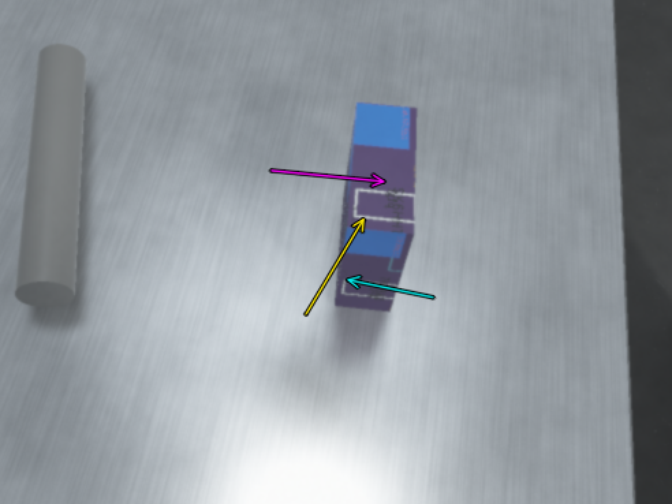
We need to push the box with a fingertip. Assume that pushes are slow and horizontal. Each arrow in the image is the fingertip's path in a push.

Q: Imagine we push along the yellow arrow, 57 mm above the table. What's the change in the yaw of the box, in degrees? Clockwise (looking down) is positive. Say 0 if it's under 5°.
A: 0
